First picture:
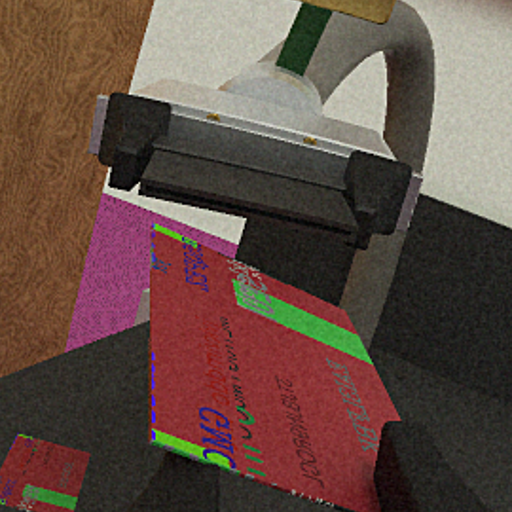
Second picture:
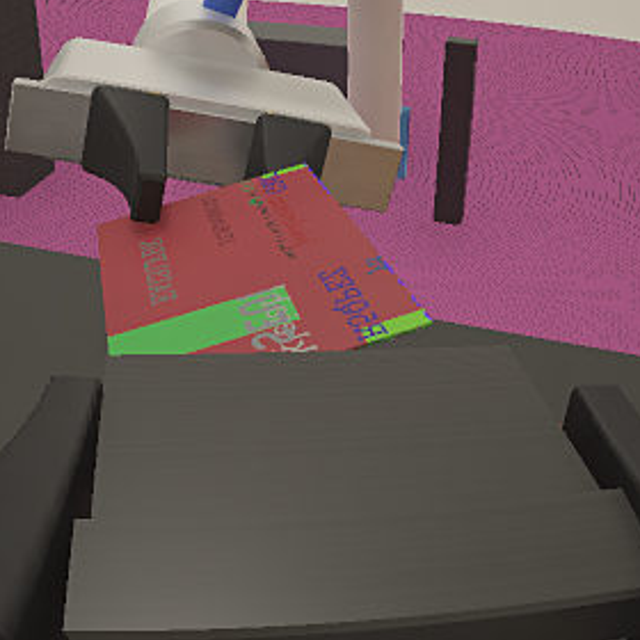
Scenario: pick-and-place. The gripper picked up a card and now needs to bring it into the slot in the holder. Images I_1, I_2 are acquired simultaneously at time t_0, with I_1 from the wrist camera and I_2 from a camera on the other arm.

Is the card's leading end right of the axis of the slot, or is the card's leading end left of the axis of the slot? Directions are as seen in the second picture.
Left

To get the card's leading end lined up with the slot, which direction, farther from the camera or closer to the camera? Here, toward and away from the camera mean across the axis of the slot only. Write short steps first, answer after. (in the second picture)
The second picture: tip at x=277, y=373, slot at x=313, y=365
The first picture: tip at x=252, y=269, slot at x=249, y=210
Let g be the gap along the axis, d the offset away from the second picture's camera, and s the offset to the right in the second picture
s ≈ -5.4 mm
In the second picture it looks 0.4 mm out along the axis: 0.54 g - 0.84 d - 0.03 s = 0.4
In the first picture it looks 14.4 mm out along the axis: 0.28 g + 0.82 d - 0.5 s = 14.4
Solving: g = 14.8 mm, d = 9.2 mm
Answer: Closer

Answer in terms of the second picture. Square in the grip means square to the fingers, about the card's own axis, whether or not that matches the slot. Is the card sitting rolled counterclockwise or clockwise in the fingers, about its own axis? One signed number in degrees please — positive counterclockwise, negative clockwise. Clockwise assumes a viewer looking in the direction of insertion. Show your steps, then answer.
Across its tip, its midline runs from x=125, y=419 to x=426, y=326
Square in the fingers, that would run from x=119, y=359 to x=420, y=383
So it's rolled about 25° clockwise
Answer: -25

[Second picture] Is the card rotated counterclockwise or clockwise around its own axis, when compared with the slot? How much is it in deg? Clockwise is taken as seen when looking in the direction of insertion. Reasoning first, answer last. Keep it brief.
Across its tip, its midline runs from x=125, y=419 to x=426, y=326
Matched to the slot, that would run from x=118, y=385 to x=426, y=360
So it's rolled about 15° clockwise
Answer: Clockwise, 15 degrees
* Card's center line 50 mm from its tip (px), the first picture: x=284, y=375
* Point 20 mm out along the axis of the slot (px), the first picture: x=251, y=234
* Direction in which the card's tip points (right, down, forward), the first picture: [-0.09, -0.45, 0.89]
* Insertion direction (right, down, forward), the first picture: [0.01, -0.42, 0.91]
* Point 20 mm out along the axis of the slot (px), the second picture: x=294, y=301
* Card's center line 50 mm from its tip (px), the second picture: x=225, y=251
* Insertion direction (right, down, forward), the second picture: [0.09, 0.43, -0.90]
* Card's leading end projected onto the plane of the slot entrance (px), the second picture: x=289, y=425
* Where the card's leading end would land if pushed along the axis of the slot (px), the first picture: x=251, y=249

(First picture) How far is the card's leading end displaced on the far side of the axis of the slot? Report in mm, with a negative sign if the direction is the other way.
10.7

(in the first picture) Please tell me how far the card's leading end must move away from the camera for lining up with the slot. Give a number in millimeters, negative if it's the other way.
-10.7

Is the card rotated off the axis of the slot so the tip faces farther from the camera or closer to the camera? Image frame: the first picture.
Closer

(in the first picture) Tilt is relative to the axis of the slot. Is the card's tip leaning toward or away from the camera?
It's leaning toward the camera.
